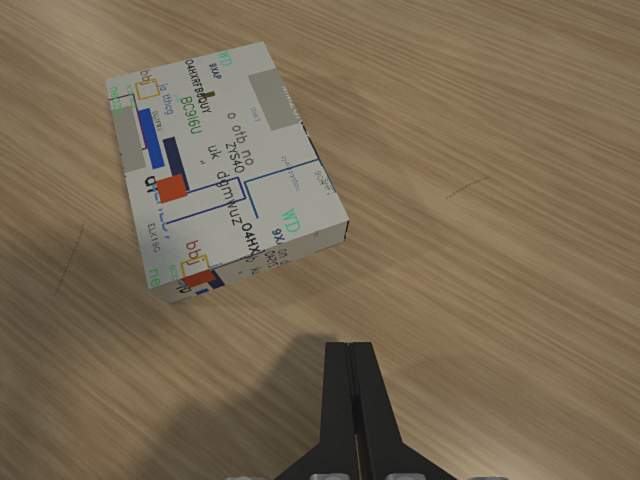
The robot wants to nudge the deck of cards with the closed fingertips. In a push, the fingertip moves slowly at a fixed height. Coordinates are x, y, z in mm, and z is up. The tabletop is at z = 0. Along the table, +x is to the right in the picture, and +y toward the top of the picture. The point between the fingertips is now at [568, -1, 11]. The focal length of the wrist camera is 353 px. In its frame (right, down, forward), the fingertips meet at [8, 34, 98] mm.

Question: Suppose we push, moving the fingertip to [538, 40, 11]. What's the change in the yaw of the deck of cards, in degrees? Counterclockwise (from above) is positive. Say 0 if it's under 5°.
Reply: 0

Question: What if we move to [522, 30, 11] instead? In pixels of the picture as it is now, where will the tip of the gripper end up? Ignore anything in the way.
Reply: [195, 254]
